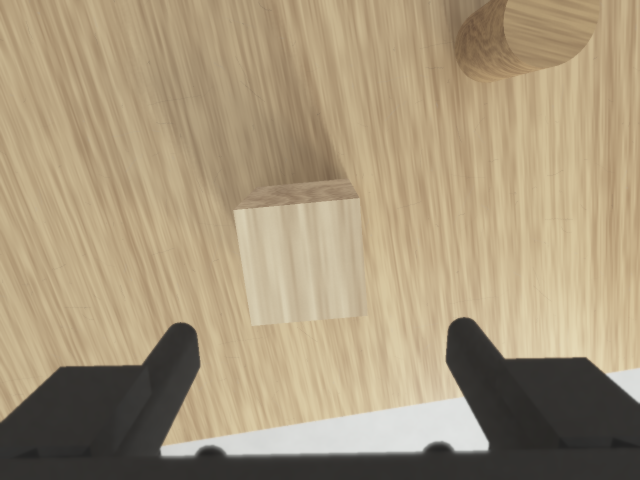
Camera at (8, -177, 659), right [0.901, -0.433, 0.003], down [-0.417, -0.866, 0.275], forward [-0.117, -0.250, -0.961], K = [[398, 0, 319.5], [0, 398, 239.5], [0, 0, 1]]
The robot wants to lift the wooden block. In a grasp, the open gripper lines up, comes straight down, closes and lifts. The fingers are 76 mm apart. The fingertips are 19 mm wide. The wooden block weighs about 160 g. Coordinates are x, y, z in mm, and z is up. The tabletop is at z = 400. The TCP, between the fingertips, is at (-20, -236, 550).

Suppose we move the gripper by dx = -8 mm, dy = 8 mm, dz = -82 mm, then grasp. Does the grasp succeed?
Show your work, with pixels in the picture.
Open fingertips: (225, 252) and (375, 250)
Their height above the table: 67 mm
Way in: clear.
The fingers overlap it by 6 mm from their tips.
Width at the pads: 60 mm
Once gripped, the pads press on it about 5° from head-on.
Weight: about 160 g
Center of mass: (305, 243), 5 mm horizontally from the middle of where it's gripped
The pads can hold that.
Answer: Yes

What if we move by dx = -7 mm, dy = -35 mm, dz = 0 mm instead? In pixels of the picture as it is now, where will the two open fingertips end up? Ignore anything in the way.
(234, 439) and (461, 435)

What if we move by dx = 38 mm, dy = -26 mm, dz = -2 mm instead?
(347, 362) and (585, 358)
